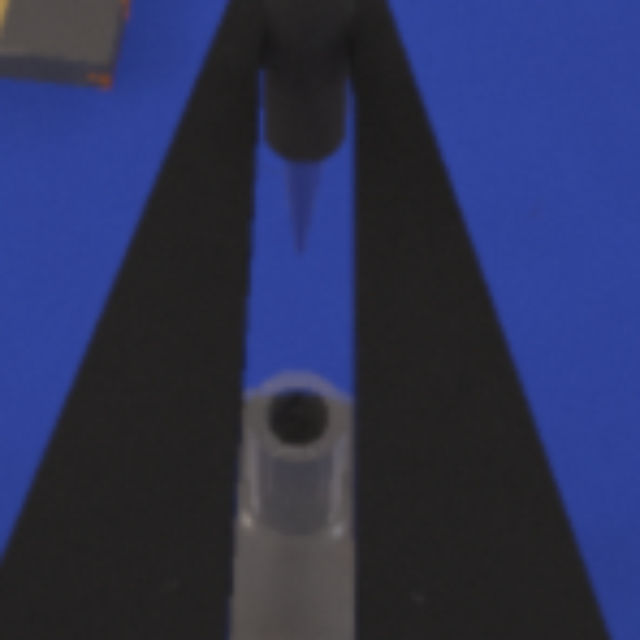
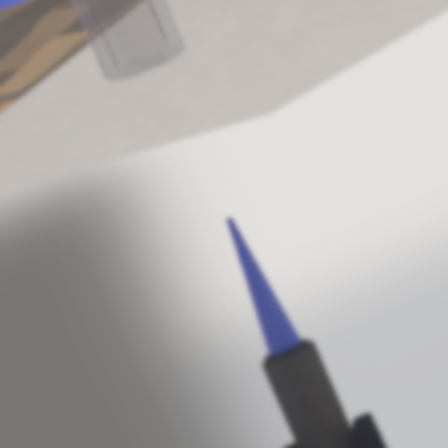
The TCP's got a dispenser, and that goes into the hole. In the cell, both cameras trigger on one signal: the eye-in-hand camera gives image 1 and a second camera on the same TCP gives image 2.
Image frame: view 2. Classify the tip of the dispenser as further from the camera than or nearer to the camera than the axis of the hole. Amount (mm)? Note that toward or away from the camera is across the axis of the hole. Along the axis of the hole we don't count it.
8 mm further
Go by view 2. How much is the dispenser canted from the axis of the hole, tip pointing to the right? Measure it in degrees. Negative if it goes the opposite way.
0
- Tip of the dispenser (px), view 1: (299, 251)
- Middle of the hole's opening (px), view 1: (297, 415)
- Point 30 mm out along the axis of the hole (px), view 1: (300, 289)
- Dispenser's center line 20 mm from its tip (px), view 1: (303, 142)
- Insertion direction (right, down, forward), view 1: [0.02, 0.63, 0.78]
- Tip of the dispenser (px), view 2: (228, 217)
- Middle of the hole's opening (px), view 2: (146, 63)
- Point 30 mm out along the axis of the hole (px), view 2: (231, 261)
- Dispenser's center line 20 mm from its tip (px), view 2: (282, 341)
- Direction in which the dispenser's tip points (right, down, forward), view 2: [-0.39, -0.92, -0.09]
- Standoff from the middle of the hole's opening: 24 mm
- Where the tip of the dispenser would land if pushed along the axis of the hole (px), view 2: (164, 68)
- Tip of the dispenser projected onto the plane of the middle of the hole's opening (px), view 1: (297, 351)
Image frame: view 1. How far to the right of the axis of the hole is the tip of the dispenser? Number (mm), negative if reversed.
0
